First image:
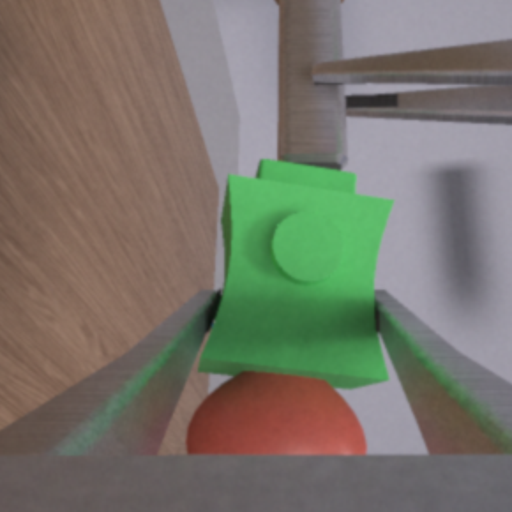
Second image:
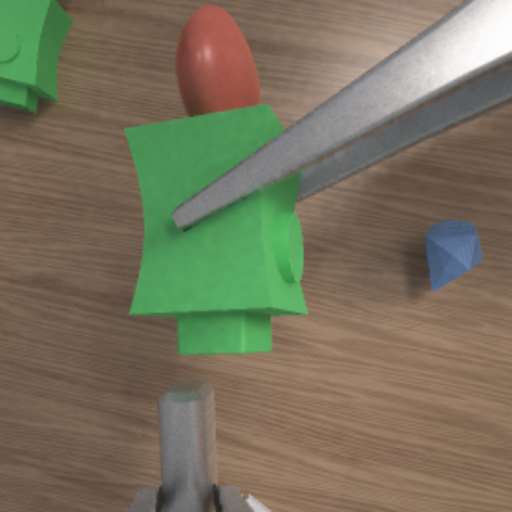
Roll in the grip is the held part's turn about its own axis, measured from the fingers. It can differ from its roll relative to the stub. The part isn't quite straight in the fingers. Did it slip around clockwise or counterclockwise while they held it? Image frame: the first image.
It slipped around clockwise, 10 degrees.
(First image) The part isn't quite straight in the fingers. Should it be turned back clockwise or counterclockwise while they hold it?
It should be turned back counterclockwise, 10 degrees.
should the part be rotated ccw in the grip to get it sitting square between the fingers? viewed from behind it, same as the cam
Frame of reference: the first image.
yes
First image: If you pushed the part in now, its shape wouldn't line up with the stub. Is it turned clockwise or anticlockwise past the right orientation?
It's turned clockwise past it.
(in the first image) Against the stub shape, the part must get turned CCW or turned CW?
CCW
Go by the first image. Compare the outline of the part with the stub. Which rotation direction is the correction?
Counterclockwise
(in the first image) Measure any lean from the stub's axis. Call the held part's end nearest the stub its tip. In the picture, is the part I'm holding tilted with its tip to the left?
No
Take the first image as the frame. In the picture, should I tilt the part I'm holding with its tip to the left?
Yes
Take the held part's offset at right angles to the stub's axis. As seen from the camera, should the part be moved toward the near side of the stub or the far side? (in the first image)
far
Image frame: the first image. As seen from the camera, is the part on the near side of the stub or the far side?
near
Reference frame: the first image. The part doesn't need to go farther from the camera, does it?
Yes, it does.
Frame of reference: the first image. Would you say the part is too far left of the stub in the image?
Yes
